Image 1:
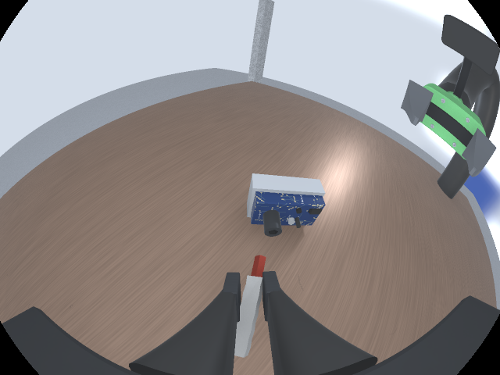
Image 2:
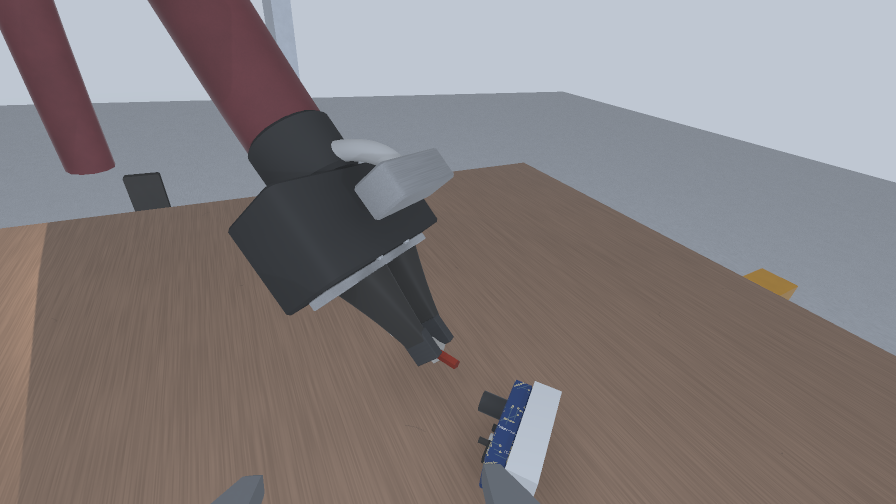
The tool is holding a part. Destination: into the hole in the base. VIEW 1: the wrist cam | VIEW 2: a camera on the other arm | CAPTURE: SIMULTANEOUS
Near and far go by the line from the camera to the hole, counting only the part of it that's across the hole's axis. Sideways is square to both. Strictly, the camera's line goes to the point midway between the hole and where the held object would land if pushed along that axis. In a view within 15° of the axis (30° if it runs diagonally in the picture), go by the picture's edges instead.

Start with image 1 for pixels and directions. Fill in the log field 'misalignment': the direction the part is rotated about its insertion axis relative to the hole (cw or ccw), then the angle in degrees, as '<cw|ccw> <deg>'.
ccw 16.7

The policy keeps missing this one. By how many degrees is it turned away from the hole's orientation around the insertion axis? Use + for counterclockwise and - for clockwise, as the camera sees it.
16.7°

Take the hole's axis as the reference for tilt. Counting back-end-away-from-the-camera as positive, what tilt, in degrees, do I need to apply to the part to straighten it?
2.3 degrees

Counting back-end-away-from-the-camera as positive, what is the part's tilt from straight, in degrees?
-2.3 degrees

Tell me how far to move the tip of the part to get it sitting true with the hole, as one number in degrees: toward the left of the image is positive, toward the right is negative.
12.7°

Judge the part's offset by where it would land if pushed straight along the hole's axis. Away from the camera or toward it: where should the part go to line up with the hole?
Away from it

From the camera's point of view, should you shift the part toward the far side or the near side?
The far side

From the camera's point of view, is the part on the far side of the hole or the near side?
The near side

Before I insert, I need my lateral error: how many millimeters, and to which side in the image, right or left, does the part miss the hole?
9.8 mm, left

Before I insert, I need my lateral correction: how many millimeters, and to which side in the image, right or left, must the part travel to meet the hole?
9.8 mm, right

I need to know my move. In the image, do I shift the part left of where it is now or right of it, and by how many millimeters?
Right of it, 9.8 mm
